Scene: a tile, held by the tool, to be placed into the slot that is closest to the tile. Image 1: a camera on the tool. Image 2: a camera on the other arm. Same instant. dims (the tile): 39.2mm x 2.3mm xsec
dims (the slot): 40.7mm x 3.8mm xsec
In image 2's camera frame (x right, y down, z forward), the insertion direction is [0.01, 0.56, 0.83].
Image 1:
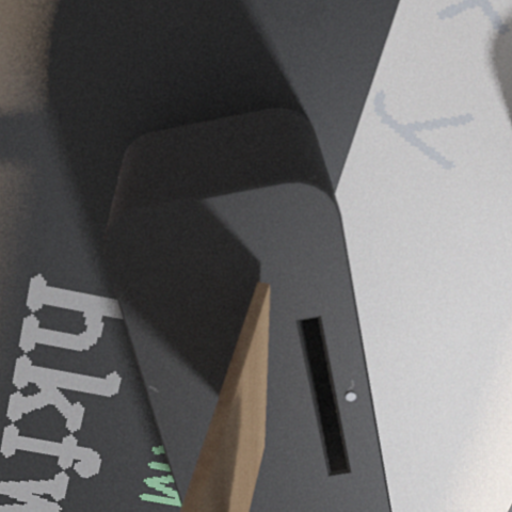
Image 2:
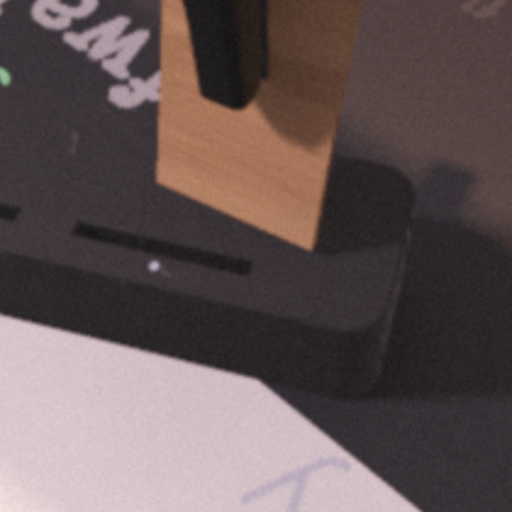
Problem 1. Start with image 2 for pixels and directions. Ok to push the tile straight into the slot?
No. Swing the tile's back end 9.3° to the left and 10.2° nearer to the camera, pivoting on its tip. Roll it 12.0° anticlockwise, as seen from its back end. Move the tile 16.9 mm to the left and 3.9 mm nearer to the camera. Then guide it straight in.
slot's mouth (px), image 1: [324, 400]
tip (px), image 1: [261, 367]
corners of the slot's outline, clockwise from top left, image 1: [299, 321], [318, 318], [348, 471], [330, 473]
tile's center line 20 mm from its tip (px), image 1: [241, 439]
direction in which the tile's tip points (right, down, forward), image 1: [0.23, -0.36, 0.90]
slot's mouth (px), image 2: [162, 246]
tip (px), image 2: [234, 213]
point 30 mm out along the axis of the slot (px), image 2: [144, 164]
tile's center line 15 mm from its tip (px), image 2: [240, 162]
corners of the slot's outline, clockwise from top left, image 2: [80, 220], [253, 260], [248, 274], [73, 233]
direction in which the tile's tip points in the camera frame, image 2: [-0.12, 0.71, 0.69]
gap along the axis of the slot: 2.8 mm
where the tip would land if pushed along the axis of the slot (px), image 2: [235, 220]
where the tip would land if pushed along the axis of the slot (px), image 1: [260, 357]
